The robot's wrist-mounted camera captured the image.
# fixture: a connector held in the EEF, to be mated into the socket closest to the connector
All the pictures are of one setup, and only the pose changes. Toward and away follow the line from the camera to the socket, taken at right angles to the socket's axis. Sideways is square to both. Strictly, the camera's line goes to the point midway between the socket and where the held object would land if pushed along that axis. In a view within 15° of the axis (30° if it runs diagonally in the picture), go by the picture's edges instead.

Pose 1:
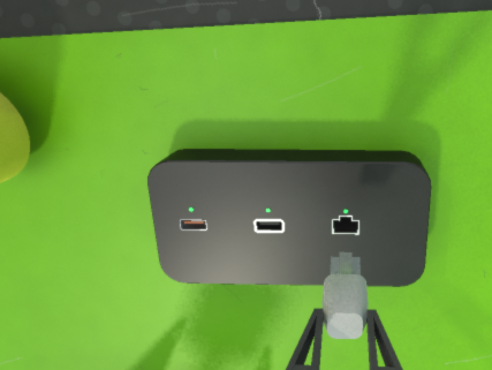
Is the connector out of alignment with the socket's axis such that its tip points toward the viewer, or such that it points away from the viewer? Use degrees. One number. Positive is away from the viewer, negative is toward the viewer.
0
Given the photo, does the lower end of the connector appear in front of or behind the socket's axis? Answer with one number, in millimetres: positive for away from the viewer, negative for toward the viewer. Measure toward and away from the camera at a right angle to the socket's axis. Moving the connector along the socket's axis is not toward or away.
0.0
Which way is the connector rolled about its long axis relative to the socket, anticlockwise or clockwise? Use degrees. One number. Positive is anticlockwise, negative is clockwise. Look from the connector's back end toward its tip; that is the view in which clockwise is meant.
0
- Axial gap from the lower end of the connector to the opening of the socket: 28.6 mm

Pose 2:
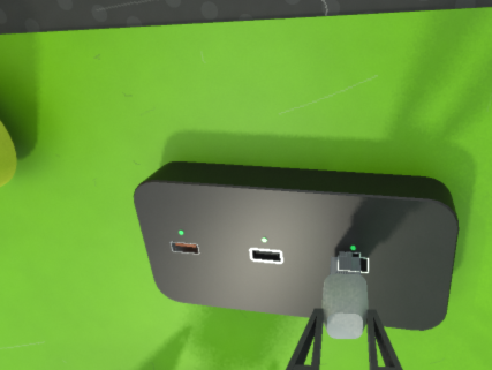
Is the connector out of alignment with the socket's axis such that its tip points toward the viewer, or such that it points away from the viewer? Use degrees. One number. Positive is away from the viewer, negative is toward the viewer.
8
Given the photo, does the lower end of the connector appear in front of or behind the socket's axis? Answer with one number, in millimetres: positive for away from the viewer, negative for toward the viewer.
-1.2
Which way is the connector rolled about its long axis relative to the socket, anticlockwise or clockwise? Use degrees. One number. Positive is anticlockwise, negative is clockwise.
0
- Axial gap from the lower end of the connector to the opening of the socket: 1.9 mm

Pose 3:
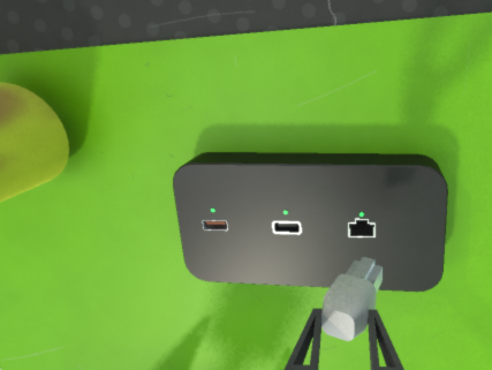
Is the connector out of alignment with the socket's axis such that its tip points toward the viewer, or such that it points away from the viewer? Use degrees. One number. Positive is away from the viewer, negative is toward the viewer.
2
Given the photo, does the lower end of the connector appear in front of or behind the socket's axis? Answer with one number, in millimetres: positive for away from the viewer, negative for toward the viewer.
-0.2
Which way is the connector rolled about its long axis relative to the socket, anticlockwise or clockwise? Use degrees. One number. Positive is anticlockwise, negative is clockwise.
-2
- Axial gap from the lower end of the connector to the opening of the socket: 30.8 mm

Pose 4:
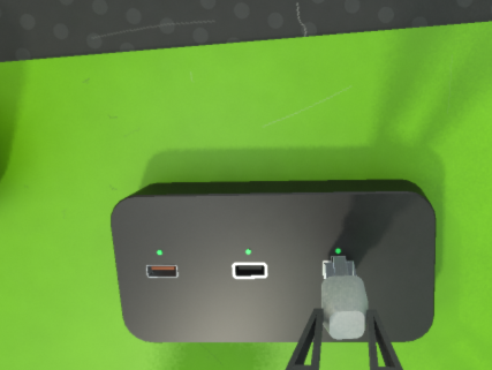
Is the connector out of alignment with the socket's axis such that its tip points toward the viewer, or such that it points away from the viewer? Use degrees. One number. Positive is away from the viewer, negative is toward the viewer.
-1
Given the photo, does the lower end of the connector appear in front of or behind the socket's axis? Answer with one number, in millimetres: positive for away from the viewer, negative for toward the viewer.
-1.6
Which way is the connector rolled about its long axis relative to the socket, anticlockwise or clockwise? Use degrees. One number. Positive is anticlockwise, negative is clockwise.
-2
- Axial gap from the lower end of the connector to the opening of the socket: 2.2 mm

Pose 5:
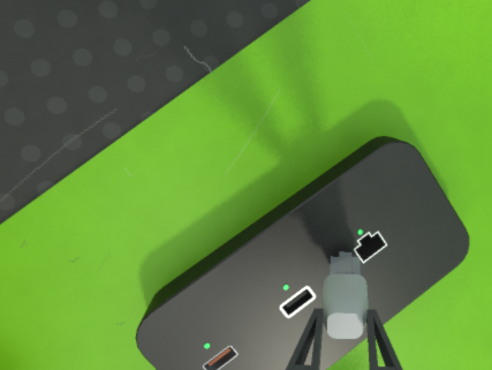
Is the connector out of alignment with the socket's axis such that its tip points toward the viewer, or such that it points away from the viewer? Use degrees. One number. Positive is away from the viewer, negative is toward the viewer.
-1
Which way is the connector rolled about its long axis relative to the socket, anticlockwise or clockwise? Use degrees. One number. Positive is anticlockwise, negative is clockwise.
-33
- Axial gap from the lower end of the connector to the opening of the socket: 3.7 mm

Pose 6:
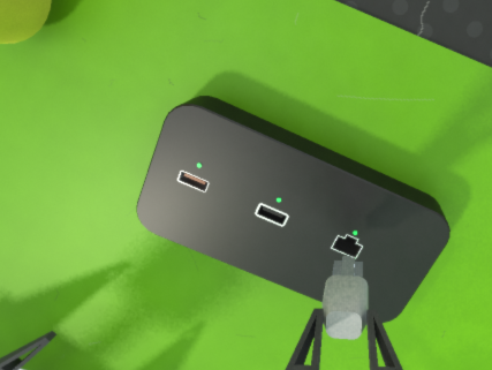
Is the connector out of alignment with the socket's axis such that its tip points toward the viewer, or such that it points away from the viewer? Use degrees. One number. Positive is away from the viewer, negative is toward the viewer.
6
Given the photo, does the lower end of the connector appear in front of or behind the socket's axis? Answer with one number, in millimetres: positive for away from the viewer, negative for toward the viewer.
-2.3
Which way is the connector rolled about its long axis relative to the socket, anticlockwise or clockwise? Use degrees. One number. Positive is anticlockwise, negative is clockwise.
25
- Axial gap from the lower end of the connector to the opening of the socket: 17.4 mm

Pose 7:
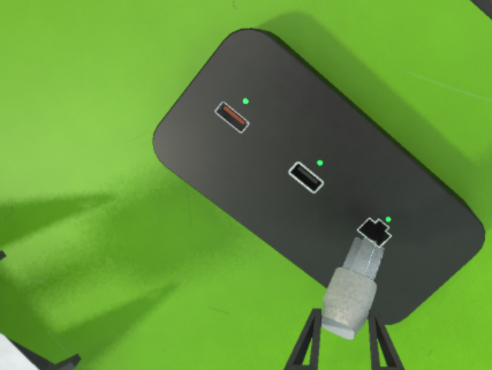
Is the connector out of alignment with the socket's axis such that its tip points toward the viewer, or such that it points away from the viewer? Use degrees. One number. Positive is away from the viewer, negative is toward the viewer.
-21
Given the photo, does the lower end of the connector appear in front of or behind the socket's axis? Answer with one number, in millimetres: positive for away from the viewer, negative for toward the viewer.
-0.8
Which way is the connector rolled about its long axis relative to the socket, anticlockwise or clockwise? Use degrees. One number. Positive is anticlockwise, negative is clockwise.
33
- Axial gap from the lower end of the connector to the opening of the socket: 10.9 mm

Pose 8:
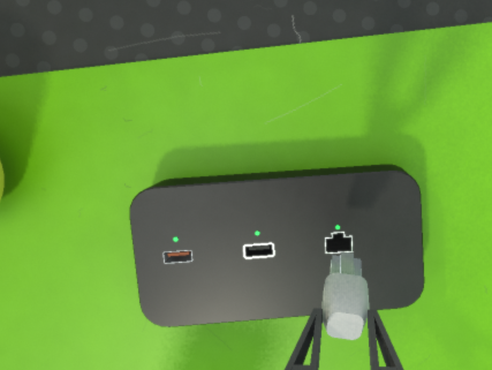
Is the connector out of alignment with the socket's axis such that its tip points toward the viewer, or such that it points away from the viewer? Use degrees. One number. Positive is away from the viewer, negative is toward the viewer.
-10
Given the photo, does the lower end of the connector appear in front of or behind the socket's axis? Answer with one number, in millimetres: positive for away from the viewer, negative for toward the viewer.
-0.9
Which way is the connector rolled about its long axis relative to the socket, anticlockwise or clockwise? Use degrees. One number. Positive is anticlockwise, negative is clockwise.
-12
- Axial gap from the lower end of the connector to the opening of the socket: 22.0 mm
